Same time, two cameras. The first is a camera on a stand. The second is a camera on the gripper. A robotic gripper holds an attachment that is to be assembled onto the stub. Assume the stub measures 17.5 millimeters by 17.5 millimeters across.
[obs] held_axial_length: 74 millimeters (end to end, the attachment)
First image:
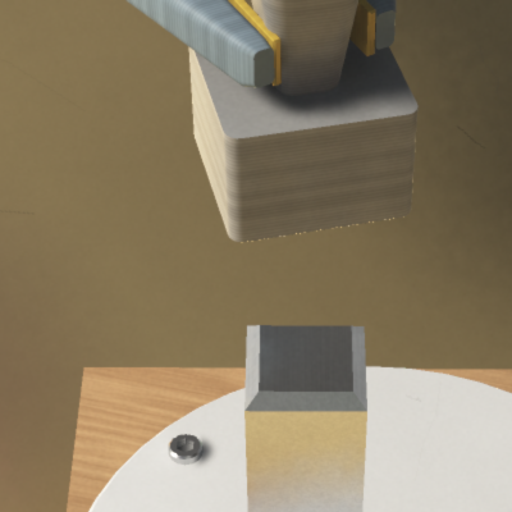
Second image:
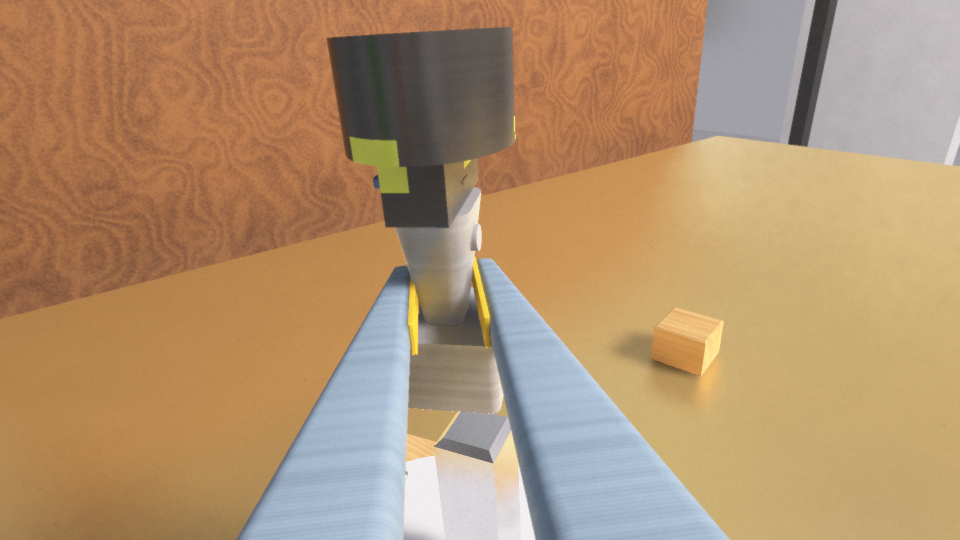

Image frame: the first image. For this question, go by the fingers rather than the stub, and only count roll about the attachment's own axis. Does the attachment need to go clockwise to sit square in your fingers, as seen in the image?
No
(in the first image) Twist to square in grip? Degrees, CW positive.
-15°
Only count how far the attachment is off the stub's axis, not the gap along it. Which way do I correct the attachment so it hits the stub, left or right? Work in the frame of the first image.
right
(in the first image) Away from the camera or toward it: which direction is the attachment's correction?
Toward the camera.
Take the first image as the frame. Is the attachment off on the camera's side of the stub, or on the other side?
the other side
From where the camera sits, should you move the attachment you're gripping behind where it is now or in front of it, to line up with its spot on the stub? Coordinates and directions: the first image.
In front
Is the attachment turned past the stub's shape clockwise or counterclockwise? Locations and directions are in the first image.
counterclockwise
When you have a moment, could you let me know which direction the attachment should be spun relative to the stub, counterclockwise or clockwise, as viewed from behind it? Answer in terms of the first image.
Clockwise
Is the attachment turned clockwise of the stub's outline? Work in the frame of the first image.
No.
